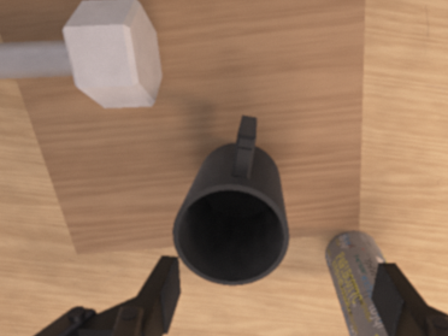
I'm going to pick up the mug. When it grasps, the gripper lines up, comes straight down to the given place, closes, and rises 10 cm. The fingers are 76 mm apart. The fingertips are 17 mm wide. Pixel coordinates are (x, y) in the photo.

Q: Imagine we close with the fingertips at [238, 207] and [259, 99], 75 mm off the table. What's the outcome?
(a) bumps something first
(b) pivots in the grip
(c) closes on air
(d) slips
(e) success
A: e
